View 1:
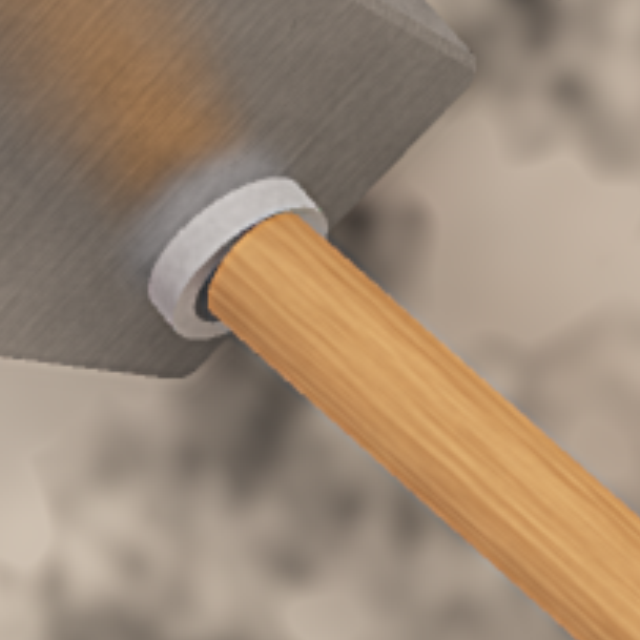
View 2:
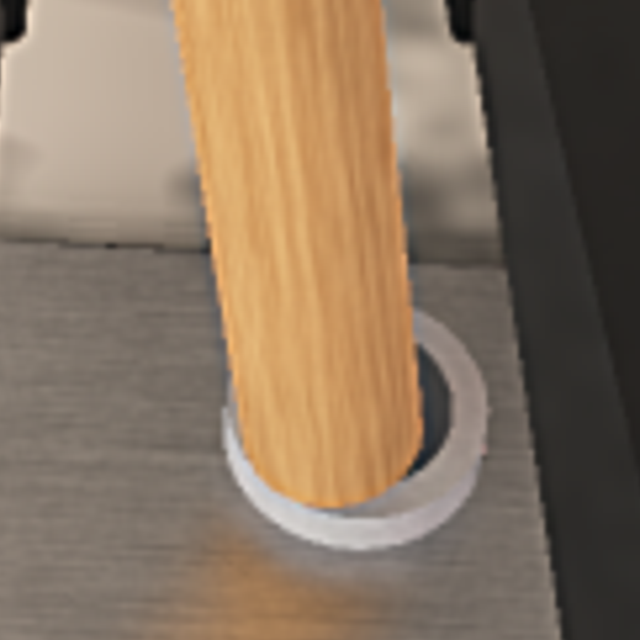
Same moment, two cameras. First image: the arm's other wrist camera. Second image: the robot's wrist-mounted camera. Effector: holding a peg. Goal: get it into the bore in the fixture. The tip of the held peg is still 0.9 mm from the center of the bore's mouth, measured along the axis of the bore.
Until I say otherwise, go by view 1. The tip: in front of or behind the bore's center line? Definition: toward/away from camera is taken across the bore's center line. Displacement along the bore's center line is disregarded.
in front
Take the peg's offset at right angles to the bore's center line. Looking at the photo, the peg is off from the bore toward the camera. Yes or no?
Yes
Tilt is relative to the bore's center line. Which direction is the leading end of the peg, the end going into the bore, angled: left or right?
left
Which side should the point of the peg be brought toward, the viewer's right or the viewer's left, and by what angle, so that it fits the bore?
The viewer's right, 8°
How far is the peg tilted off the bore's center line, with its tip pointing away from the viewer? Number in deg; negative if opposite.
1
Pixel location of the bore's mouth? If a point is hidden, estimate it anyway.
(251, 274)
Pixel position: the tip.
(256, 265)
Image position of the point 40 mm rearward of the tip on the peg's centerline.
(596, 567)
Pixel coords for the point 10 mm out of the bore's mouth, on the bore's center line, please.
(322, 358)
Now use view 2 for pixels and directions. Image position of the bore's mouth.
(357, 403)
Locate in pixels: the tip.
(332, 428)
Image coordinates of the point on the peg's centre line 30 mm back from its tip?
(293, 124)
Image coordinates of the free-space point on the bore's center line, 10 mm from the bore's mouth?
(368, 311)
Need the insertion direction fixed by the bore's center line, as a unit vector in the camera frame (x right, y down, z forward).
[-0.03, 0.72, 0.69]
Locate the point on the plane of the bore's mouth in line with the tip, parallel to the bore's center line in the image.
(331, 436)
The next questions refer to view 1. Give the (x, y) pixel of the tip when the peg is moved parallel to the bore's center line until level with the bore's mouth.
(250, 257)
